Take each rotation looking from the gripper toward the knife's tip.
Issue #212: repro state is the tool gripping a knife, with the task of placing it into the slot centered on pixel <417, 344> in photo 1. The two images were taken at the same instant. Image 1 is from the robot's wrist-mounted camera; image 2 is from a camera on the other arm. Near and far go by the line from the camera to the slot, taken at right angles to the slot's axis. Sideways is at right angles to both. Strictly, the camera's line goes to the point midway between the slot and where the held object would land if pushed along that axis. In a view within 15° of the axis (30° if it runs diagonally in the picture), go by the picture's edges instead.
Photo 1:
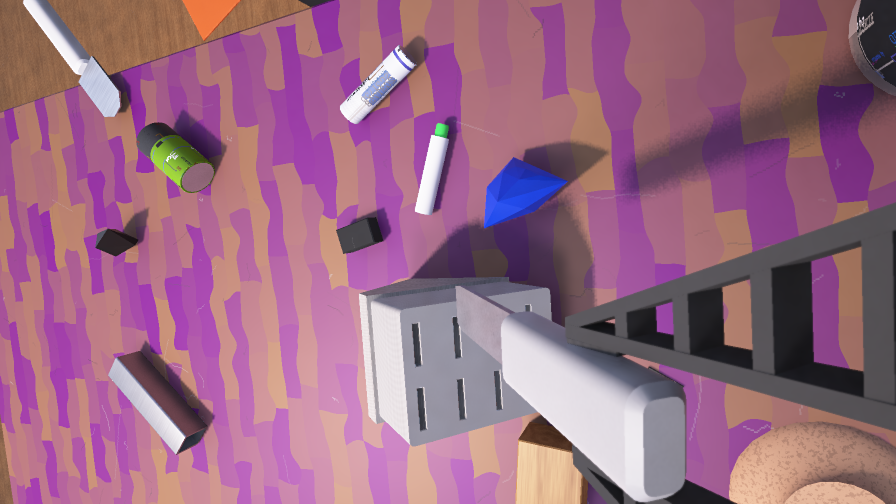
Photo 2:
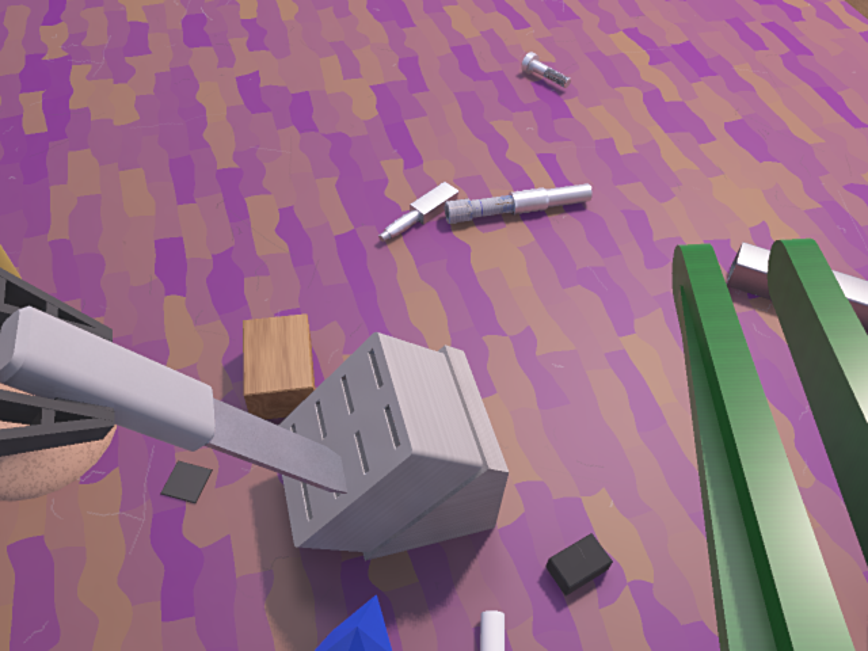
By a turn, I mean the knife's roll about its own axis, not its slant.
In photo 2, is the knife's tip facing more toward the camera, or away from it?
away
